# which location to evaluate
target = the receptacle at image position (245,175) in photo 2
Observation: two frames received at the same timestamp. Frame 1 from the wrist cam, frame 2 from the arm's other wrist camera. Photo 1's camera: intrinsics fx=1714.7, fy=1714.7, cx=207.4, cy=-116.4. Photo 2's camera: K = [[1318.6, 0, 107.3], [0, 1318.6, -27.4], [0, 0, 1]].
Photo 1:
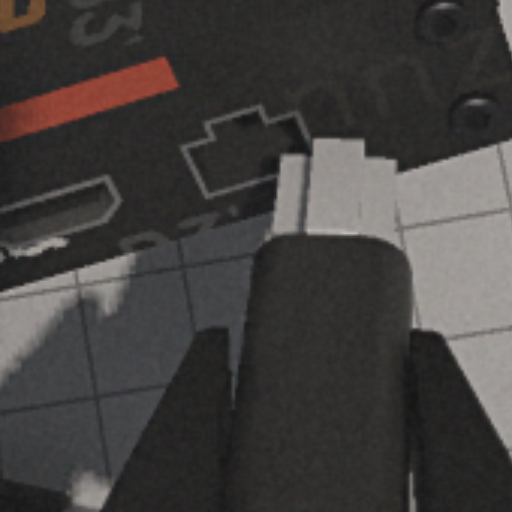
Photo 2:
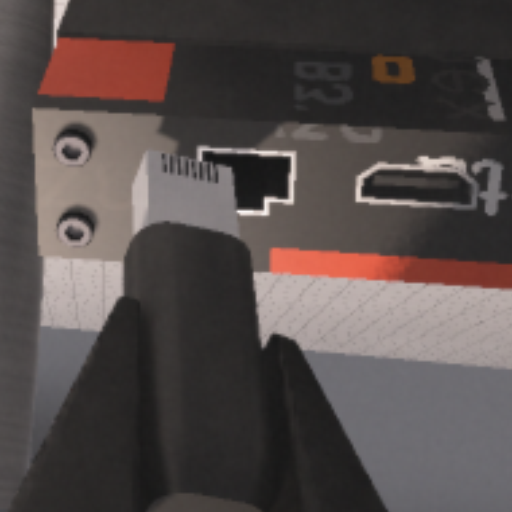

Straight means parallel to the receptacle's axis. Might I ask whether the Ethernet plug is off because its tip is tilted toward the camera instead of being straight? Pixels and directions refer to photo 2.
Yes
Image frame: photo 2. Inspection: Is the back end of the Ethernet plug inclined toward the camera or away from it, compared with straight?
The back end is inclined 8° away from the camera.
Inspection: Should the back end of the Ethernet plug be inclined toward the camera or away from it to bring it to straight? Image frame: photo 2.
The back end should be inclined 8° toward the camera.
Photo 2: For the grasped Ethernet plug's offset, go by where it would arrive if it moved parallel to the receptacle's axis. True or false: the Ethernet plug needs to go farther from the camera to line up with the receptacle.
True
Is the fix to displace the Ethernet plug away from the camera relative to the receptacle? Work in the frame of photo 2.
Yes
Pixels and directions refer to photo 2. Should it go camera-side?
No.
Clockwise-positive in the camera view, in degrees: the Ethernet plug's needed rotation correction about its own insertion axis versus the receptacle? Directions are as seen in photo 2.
-17°
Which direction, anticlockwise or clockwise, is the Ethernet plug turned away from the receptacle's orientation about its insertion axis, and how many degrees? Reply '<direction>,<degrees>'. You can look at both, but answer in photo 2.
clockwise,17
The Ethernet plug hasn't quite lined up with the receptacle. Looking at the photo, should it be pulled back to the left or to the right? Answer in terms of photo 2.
It should be pulled back to the right.
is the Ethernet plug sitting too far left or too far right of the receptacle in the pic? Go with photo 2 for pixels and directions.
too far left
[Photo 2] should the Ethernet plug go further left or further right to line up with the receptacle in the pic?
further right
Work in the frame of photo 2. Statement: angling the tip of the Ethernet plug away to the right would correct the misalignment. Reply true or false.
true
